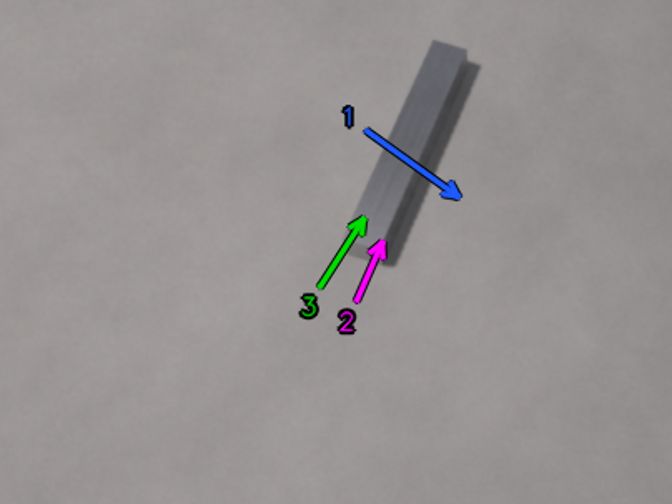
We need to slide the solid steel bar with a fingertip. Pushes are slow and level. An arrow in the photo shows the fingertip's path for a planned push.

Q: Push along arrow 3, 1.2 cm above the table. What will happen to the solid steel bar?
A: It slides along with almost no turn.
